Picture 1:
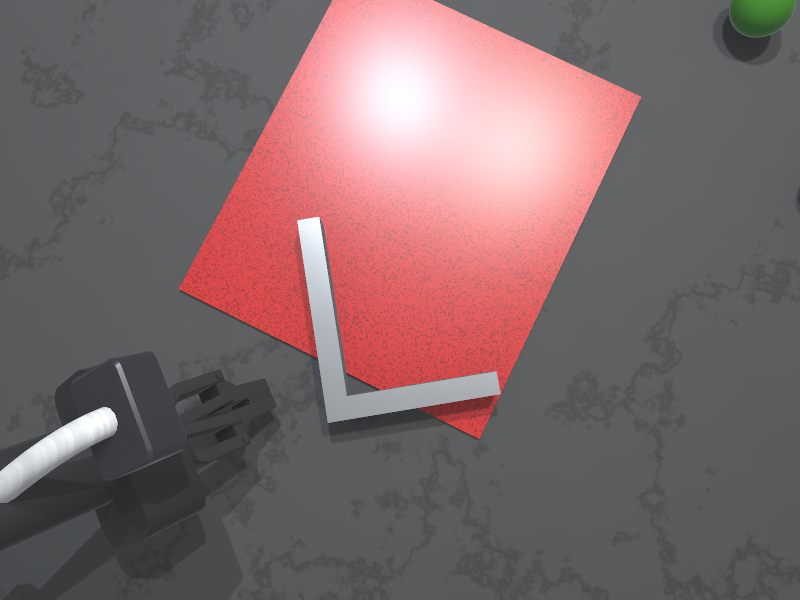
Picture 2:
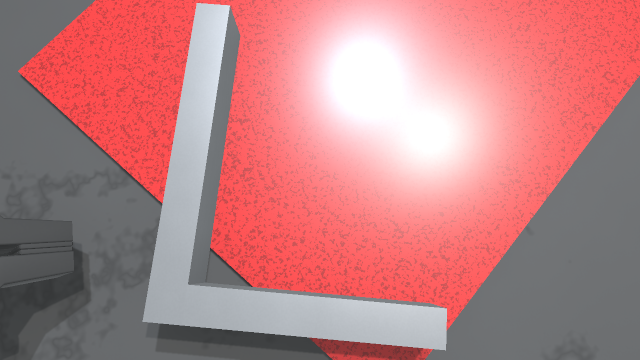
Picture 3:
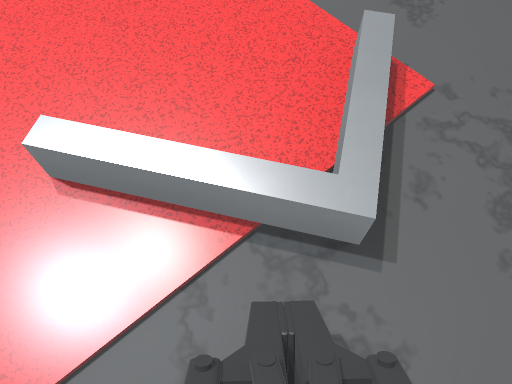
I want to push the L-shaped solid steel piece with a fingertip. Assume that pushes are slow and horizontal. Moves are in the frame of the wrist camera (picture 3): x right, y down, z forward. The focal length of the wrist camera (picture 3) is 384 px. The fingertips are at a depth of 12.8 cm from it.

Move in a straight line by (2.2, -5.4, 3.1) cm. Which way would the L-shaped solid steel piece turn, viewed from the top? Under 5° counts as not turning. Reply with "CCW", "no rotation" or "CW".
CCW
